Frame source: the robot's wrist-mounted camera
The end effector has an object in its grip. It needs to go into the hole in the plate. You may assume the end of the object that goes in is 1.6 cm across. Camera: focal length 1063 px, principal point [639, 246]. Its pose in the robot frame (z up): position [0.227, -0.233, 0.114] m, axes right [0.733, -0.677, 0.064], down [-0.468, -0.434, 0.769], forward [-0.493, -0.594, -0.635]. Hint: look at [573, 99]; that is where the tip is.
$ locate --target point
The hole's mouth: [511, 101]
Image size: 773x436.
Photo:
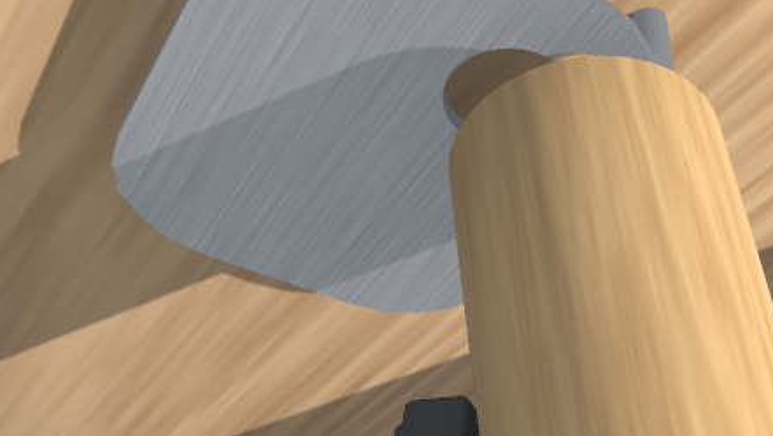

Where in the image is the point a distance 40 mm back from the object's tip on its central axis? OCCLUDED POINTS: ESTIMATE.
[626, 353]

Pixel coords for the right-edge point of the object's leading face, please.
[629, 95]

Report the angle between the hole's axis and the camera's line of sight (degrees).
43 degrees

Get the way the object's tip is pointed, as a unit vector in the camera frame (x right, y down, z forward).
[-0.18, -0.75, 0.64]

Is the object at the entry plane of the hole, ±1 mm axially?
Yes

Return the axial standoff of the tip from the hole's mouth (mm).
1.0 mm

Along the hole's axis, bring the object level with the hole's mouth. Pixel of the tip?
[573, 94]

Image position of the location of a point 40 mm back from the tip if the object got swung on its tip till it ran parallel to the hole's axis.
[583, 361]

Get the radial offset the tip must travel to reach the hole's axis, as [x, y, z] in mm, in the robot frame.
[-6.4, 4.9, 0.0]

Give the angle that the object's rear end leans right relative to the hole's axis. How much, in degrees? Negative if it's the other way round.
6

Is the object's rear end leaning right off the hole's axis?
Yes

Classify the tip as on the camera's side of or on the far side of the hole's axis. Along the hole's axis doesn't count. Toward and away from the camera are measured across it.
Camera's side

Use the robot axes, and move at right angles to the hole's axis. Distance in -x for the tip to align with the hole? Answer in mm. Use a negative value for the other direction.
6.4

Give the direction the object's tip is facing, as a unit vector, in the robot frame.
[-0.09, 0.06, -0.99]

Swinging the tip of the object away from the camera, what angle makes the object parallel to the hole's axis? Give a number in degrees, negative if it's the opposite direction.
-1

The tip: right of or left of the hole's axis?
Right

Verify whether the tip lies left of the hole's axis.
No

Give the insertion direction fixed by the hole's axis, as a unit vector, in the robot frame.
[0.00, 0.00, -1.00]
